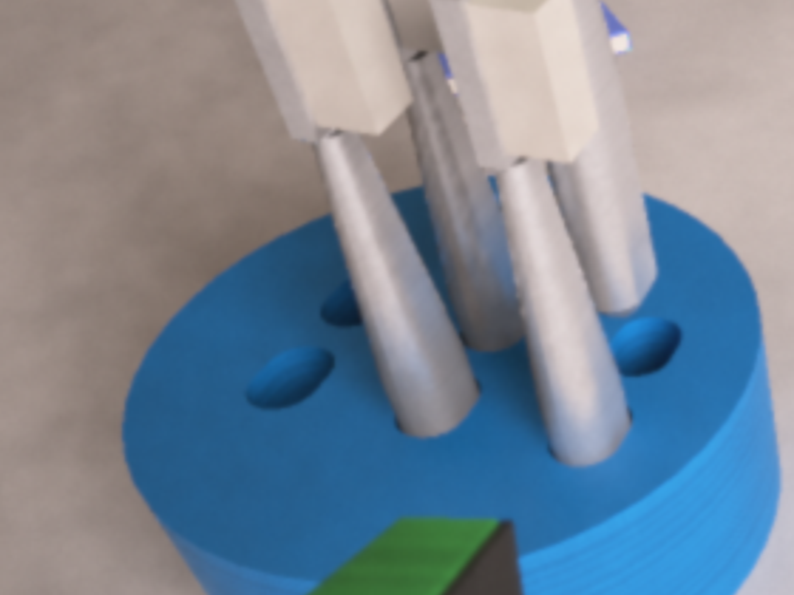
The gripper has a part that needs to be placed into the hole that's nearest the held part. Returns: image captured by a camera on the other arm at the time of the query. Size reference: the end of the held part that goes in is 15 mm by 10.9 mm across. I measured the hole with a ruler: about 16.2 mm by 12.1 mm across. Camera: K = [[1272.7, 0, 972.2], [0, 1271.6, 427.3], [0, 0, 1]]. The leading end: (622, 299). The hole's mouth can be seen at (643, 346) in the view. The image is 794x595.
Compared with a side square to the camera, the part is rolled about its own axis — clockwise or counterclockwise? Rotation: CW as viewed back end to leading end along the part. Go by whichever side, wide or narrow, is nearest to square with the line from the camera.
Clockwise
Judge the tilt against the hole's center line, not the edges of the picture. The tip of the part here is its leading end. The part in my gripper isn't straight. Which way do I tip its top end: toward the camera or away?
Away from the camera.
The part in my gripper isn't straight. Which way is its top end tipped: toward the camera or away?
Toward the camera.
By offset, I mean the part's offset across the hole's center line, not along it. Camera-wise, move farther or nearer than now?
Farther
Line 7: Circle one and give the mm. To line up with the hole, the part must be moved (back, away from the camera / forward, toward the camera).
Back, away from the camera, 1 mm
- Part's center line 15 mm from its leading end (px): (607, 231)
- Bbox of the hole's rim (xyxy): [604, 317, 681, 376]
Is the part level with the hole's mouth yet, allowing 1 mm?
No
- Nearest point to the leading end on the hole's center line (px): (631, 293)
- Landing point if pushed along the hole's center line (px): (634, 352)
